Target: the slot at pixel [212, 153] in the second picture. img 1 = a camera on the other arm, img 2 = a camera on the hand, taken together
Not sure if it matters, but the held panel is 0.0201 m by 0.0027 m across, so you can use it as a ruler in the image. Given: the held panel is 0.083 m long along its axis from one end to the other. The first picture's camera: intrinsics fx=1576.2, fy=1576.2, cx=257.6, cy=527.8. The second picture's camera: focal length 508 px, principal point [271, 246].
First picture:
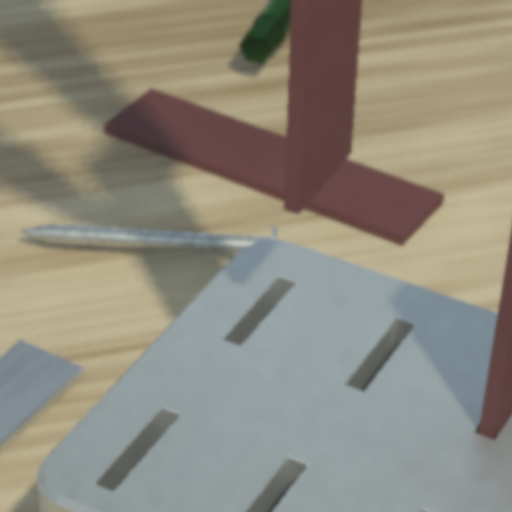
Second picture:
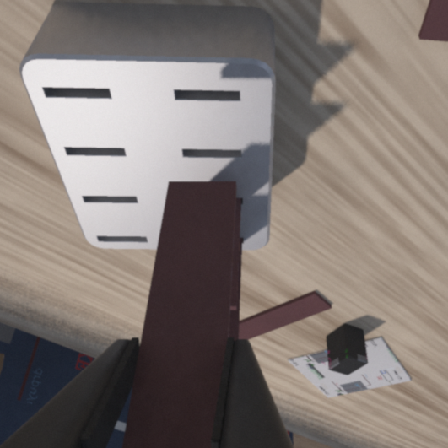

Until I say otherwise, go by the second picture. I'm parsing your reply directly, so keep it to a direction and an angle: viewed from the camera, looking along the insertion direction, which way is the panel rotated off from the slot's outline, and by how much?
counterclockwise 2°
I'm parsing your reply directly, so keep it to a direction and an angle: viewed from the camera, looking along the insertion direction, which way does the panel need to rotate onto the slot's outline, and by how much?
clockwise 2°
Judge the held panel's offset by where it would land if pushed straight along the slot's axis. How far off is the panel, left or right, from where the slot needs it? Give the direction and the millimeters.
1.9 mm left
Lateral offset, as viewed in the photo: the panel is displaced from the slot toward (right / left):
Left
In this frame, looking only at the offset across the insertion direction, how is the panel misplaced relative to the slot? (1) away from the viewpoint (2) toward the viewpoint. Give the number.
2
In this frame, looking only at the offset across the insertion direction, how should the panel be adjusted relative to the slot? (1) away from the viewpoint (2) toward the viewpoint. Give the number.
1
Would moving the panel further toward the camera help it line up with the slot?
No
